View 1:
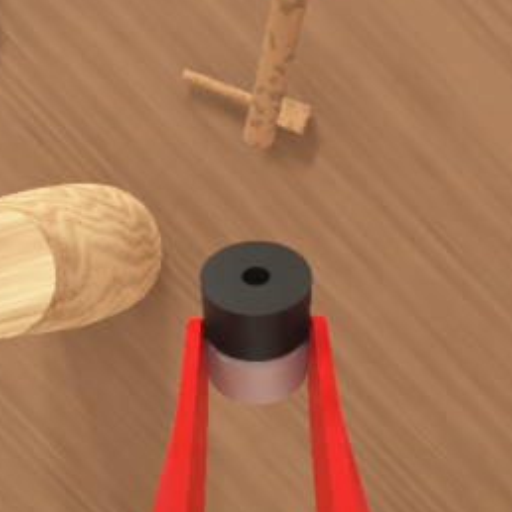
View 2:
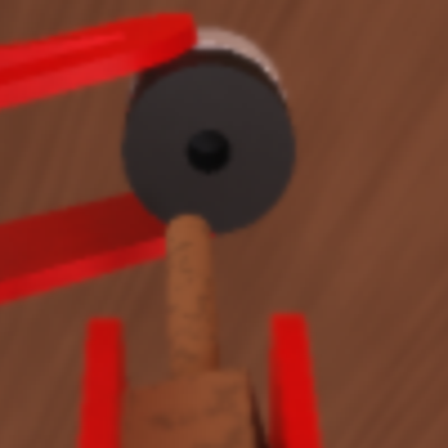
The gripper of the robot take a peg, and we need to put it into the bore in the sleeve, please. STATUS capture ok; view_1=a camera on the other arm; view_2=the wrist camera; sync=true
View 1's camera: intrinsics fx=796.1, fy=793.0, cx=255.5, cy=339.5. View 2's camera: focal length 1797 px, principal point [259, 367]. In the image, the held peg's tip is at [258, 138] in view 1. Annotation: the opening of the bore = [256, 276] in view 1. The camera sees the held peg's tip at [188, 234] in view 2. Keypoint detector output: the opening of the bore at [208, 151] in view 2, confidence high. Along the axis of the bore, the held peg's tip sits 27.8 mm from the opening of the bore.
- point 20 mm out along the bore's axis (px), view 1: [254, 175]
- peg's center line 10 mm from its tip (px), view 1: [273, 73]
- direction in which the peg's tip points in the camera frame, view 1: [-0.19, 0.66, 0.73]
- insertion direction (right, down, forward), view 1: [0.01, 0.69, 0.72]
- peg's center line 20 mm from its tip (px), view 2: [193, 347]
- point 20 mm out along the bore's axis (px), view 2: [211, 200]
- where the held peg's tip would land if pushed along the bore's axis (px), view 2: [187, 162]
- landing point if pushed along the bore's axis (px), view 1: [260, 286]
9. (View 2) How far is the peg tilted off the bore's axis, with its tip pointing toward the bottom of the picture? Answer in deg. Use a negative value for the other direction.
-12
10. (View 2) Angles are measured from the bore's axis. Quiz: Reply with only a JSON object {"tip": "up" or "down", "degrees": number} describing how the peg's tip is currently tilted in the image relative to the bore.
{"tip": "up", "degrees": 12}
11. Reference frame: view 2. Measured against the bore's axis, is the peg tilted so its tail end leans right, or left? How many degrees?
1 degree right
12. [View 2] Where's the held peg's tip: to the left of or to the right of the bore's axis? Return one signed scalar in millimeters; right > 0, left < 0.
-2
